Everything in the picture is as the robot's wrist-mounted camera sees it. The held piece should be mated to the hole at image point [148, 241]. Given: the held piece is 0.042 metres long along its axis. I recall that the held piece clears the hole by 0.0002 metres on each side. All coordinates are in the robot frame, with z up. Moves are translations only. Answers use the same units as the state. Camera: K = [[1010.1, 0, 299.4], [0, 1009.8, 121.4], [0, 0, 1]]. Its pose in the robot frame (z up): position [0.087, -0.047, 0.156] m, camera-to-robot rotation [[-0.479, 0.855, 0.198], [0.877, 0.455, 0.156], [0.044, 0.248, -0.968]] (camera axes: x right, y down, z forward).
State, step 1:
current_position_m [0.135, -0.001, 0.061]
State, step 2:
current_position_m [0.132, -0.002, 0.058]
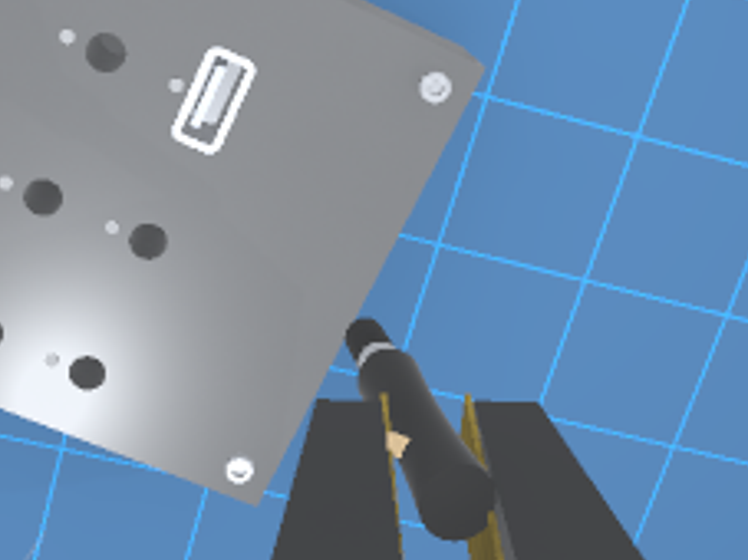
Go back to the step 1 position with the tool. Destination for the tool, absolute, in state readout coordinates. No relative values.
[0.135, -0.001, 0.061]

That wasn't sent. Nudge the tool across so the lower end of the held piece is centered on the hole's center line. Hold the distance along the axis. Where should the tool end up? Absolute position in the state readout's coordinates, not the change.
[0.140, -0.032, 0.058]

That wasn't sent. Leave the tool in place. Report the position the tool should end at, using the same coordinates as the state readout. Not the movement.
[0.132, -0.002, 0.058]
